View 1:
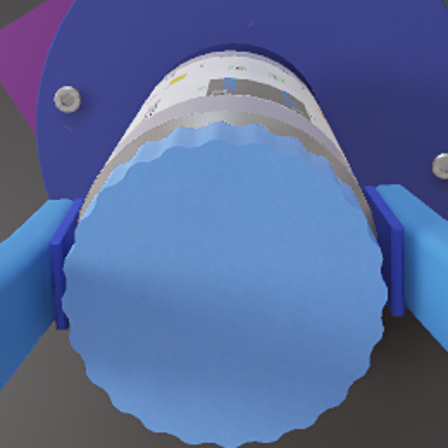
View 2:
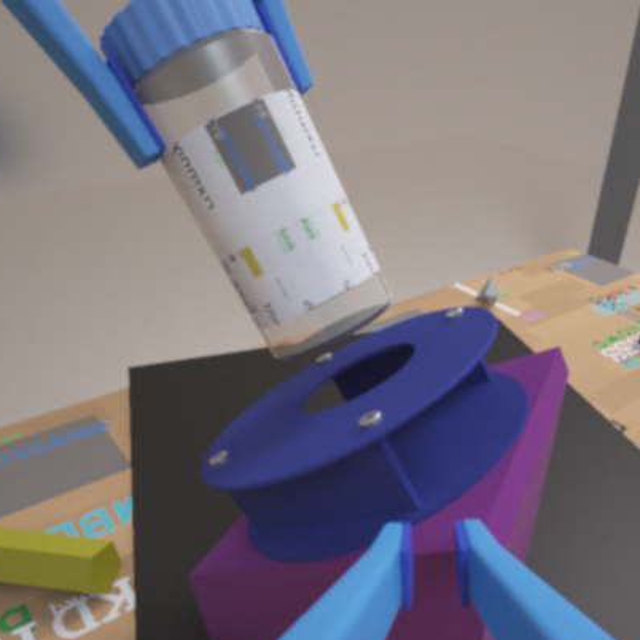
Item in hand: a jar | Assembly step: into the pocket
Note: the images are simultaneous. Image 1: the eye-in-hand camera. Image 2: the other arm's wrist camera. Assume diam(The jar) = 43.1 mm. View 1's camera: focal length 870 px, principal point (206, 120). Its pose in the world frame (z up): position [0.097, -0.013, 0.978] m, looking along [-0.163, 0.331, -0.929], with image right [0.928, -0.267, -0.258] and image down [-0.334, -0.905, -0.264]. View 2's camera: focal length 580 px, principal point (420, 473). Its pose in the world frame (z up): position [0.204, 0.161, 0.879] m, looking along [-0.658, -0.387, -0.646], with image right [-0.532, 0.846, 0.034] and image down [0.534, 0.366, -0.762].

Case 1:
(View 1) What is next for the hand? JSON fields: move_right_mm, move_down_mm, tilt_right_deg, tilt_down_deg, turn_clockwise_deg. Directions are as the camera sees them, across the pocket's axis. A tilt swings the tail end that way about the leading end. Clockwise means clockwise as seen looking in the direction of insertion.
{"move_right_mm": 1.0, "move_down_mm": 0.5, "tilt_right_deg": 2, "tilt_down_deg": -1, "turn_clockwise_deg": 0}
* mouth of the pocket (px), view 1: (233, 133)
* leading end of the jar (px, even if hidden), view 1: (231, 144)
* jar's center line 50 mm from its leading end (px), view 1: (227, 207)
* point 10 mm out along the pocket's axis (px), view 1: (234, 141)
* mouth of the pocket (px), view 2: (356, 376)
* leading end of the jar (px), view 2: (335, 331)
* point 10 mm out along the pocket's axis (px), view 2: (342, 350)
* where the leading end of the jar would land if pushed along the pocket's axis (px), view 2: (359, 374)
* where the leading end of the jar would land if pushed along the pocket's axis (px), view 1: (229, 130)
